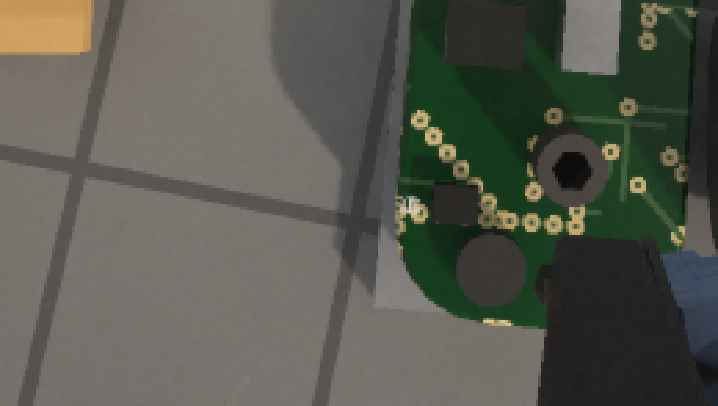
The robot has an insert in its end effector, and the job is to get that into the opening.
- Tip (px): [554, 285]
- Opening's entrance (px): [572, 170]
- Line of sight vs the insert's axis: 16.0°

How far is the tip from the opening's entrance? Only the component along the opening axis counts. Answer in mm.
Can't tell exactly when looking along the axis: about 23 to 40 mm. A look from the side would help.
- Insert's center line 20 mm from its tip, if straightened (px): [588, 354]
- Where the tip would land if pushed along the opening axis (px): [520, 215]

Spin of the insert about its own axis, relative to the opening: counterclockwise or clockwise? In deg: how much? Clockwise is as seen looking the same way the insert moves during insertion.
Counterclockwise, 10.4°

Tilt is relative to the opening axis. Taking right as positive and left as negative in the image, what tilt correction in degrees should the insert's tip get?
8.9°

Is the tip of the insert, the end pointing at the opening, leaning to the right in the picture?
No

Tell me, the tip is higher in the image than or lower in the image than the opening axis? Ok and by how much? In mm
Lower, 5 mm

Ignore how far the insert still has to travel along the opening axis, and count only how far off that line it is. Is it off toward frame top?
No

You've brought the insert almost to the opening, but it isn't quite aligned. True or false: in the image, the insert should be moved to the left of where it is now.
False

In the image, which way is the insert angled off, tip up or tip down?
Tip down

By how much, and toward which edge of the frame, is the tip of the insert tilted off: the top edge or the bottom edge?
8.0° toward the bottom edge
